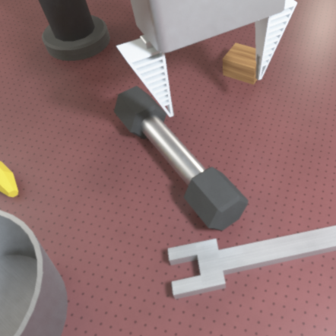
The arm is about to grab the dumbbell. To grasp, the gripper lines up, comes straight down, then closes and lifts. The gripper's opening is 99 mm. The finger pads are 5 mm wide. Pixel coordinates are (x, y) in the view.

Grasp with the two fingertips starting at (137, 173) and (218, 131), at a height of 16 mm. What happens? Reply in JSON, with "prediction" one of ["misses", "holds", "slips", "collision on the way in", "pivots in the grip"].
{"prediction": "holds"}
